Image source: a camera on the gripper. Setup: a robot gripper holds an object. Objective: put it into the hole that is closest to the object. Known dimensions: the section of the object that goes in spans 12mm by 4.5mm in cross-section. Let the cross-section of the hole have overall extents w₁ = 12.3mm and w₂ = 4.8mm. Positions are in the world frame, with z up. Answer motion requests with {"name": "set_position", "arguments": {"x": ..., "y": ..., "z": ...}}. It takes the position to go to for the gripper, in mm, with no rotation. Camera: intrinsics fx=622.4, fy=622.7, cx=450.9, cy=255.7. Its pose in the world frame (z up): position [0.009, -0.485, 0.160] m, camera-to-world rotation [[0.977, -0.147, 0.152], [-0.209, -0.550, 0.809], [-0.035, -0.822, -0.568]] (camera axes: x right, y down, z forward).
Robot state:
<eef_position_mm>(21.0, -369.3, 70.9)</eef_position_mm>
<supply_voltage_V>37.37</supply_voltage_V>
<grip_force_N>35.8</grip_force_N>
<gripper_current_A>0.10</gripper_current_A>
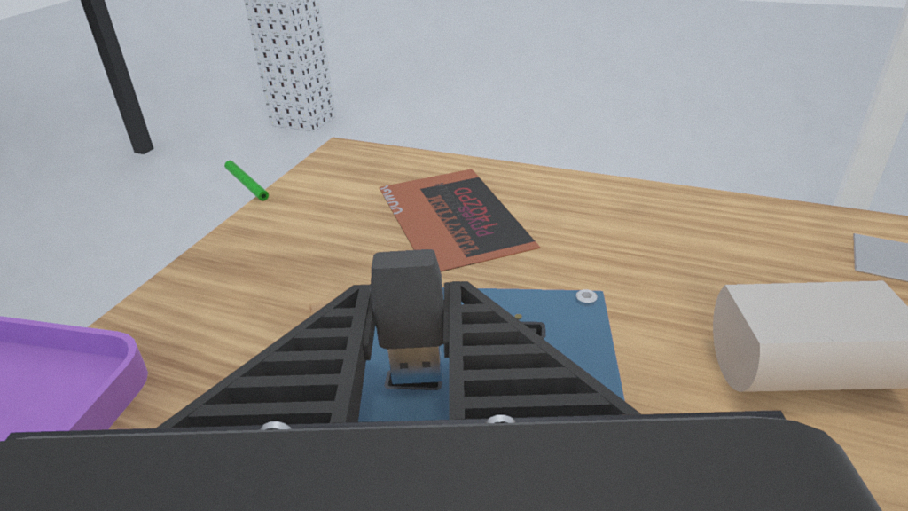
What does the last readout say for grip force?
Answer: 35.8 N
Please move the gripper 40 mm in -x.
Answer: {"name": "set_position", "arguments": {"x": -19.0, "y": -369.3, "z": 70.9}}
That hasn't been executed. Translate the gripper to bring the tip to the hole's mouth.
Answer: {"name": "set_position", "arguments": {"x": 20.2, "y": -367.4, "z": 68.3}}
